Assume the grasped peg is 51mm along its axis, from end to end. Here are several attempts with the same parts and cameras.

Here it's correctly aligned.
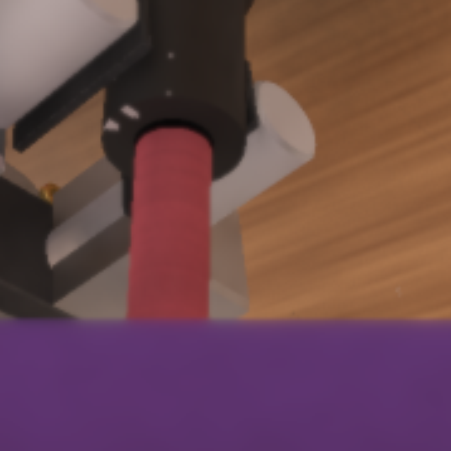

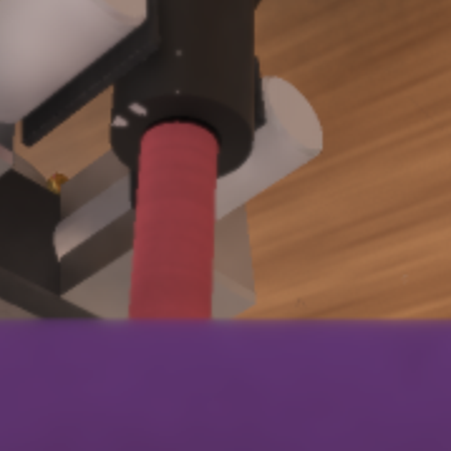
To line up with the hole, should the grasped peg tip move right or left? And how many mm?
Right, 0.2 mm
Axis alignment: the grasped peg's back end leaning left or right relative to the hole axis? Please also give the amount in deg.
Left, 0.6°
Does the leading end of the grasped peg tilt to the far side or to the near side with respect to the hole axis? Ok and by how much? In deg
Near side, 1.3°
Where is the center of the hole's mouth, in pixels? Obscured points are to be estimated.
[181, 141]
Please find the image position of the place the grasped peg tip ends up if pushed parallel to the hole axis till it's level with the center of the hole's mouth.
[180, 132]
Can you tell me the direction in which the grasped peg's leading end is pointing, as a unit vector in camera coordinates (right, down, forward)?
[0.02, -0.86, 0.51]

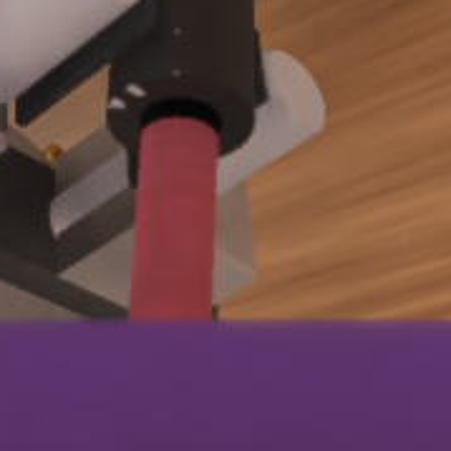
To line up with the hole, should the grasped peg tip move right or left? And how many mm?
0.0 mm
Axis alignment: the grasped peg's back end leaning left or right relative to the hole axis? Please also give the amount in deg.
Left, 1.4°
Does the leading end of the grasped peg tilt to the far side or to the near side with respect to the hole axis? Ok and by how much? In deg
Near side, 0.8°
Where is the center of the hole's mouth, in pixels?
[180, 122]
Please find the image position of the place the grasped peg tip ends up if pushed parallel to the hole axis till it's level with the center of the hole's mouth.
[180, 131]
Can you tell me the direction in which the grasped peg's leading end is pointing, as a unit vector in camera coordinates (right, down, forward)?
[0.03, -0.88, 0.47]

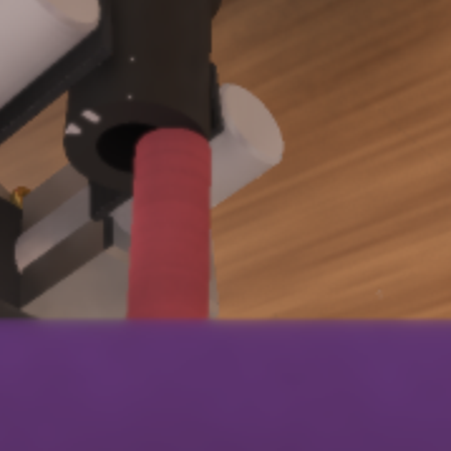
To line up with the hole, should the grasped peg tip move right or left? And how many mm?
Left, 4.5 mm
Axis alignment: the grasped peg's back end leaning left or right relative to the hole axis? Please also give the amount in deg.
0.0°
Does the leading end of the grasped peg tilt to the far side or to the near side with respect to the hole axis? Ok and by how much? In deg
0.0°
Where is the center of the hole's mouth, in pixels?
[136, 148]
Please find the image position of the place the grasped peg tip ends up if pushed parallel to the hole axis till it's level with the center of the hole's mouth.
[173, 151]
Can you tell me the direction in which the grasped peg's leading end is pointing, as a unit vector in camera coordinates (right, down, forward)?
[0.00, -0.84, 0.54]

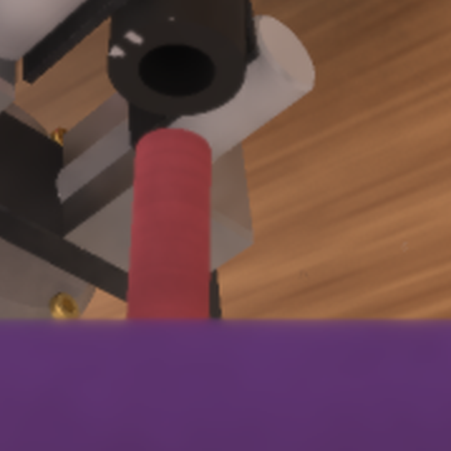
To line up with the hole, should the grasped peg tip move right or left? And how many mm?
0.0 mm
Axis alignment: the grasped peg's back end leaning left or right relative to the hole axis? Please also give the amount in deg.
0.0°
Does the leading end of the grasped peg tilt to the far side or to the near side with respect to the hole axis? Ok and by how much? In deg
0.0°
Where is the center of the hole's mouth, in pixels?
[176, 71]
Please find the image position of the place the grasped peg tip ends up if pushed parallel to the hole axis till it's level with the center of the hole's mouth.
[176, 72]
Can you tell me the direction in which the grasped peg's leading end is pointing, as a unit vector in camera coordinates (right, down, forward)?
[0.00, -0.84, 0.54]

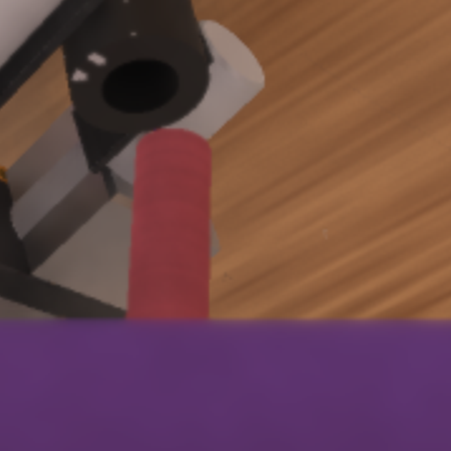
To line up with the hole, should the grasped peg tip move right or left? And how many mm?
Left, 2.2 mm
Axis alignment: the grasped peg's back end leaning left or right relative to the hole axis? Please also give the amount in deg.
Left, 11.6°
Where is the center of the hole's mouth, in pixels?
[140, 86]
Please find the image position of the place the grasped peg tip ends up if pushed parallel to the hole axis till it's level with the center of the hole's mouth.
[159, 89]
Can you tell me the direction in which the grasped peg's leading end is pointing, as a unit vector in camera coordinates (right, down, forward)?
[0.00, -0.84, 0.54]

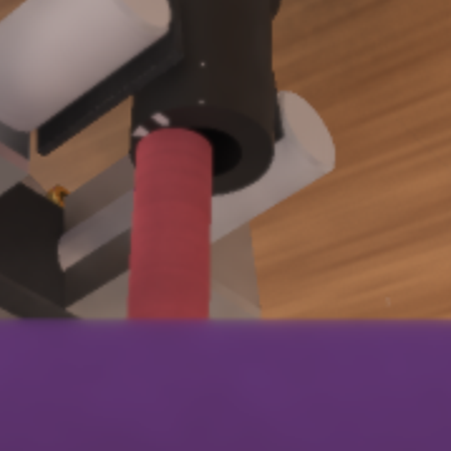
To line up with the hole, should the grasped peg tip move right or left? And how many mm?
Right, 3.3 mm
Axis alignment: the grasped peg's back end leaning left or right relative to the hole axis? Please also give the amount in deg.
Left, 0.1°
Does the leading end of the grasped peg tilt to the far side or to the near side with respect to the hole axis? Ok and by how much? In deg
Far side, 0.1°
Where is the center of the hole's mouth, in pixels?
[201, 153]
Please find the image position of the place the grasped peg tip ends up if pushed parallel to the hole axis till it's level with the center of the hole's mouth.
[174, 151]
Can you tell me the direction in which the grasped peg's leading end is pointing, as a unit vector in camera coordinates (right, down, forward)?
[0.00, -0.84, 0.55]
